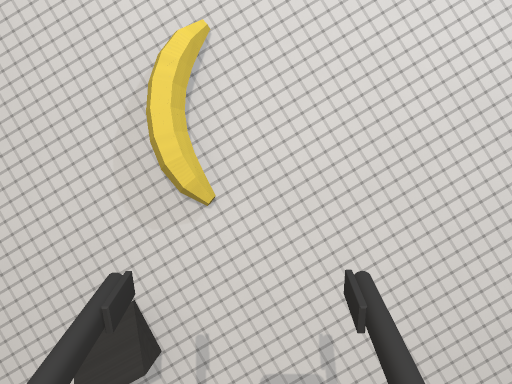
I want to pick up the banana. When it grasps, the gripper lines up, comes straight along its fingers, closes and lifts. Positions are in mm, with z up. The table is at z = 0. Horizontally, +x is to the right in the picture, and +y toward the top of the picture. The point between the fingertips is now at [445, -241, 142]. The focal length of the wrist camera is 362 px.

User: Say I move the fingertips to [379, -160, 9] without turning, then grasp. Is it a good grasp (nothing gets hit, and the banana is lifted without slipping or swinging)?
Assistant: Yes

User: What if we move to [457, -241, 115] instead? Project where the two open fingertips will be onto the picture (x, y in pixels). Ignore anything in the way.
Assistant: [185, 267] and [358, 266]

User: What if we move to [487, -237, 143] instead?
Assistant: [258, 272] and [473, 271]

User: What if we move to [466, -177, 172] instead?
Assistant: [170, 63] and [449, 57]

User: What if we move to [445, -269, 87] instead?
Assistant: [174, 315] and [320, 315]
